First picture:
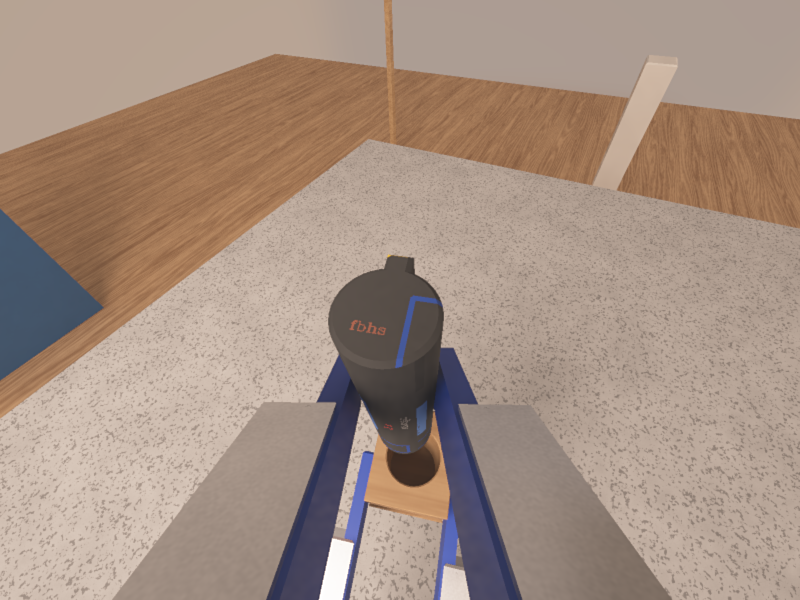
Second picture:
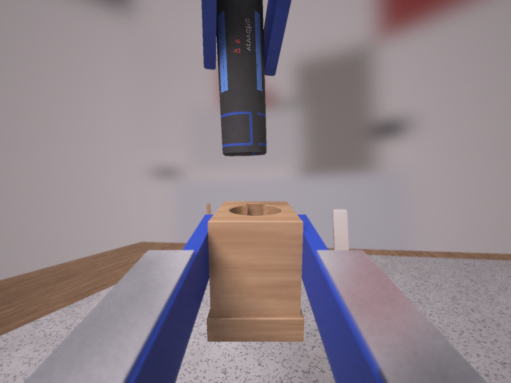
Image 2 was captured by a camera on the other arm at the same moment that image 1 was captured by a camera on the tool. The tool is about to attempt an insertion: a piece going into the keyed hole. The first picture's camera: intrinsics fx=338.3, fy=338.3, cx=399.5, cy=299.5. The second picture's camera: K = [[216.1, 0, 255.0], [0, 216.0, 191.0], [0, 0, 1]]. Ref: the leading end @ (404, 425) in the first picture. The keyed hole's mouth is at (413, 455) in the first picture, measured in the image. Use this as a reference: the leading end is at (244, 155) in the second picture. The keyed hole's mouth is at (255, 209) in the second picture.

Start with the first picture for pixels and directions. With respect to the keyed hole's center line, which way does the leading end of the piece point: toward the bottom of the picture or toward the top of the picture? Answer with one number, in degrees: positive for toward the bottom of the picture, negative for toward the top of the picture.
0
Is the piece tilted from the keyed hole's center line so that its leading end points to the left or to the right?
right
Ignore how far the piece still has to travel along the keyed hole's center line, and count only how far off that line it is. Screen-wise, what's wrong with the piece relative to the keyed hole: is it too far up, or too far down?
It's too far up on the screen.
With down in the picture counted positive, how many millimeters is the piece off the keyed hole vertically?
-8.6 mm
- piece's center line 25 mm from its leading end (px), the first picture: (402, 410)
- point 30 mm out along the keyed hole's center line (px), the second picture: (255, 153)
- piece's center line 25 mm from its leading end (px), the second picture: (243, 109)
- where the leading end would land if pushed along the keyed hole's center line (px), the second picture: (245, 206)
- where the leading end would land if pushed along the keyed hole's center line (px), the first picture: (405, 438)
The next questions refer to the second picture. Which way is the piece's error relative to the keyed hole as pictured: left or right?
Left
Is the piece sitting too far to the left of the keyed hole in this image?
Yes
